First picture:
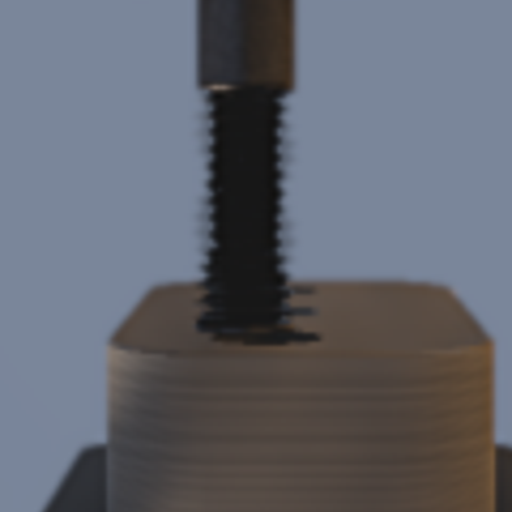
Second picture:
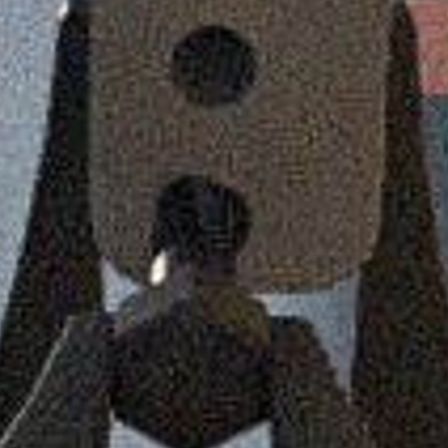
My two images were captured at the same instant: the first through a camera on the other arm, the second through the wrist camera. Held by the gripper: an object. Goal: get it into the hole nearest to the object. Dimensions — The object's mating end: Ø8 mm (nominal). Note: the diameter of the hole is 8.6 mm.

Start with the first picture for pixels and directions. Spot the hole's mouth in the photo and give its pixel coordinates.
(266, 337)
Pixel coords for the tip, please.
(244, 330)
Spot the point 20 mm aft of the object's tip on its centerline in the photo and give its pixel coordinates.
(246, 69)
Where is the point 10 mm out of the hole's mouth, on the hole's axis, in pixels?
(266, 205)
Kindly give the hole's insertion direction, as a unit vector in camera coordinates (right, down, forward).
[0.00, 1.00, 0.04]
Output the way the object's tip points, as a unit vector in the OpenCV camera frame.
[-0.01, 1.00, 0.00]
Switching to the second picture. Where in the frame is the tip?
(193, 209)
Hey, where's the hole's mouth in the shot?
(210, 222)
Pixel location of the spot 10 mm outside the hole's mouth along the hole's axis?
(209, 264)
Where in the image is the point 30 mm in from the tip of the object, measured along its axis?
(191, 334)
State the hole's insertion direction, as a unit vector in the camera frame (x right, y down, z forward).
[0.01, -0.30, 0.95]
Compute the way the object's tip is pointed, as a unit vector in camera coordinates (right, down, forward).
[0.00, -0.26, 0.96]
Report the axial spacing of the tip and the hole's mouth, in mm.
0.3 mm
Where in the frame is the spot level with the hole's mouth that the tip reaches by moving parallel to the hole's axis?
(193, 208)
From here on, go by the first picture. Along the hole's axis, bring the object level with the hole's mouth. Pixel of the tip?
(244, 334)
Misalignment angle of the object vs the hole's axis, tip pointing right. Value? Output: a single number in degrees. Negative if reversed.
0
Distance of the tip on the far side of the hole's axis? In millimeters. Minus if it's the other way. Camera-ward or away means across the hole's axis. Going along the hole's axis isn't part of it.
1.6
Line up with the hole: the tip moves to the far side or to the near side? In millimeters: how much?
near side, 1.6 mm
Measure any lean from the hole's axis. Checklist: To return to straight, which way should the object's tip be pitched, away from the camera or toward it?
The tip should be pitched 2° away from the camera.
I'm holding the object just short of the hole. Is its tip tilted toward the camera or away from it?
Toward the camera.
